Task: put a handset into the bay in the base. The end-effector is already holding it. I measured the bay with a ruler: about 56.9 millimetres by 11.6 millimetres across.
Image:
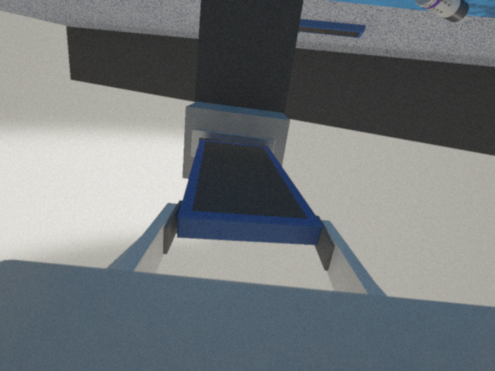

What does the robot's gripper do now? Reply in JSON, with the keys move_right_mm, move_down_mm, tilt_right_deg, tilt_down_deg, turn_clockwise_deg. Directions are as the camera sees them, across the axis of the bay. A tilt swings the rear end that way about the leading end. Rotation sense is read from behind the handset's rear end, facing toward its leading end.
{"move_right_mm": -1.6, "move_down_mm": 2.3, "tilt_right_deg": -5, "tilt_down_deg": -1, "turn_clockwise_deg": 0}
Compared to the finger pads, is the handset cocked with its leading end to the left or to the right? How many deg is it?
left, 5°
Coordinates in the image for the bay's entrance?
(232, 148)
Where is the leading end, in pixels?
(233, 148)
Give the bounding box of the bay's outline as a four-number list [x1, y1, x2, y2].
[198, 137, 267, 159]
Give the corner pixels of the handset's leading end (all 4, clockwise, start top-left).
(200, 140), (267, 147), (265, 156), (199, 150)
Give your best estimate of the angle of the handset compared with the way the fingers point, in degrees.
5°
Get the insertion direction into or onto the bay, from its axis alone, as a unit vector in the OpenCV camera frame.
[-0.01, -0.34, 0.94]
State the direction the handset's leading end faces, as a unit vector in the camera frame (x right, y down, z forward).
[-0.11, -0.36, 0.93]
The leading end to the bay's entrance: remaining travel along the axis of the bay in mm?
Can't tell exactly when looking along the axis: about 0 to 13 mm. A side view would help.
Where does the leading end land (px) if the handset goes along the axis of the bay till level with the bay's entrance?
(234, 145)
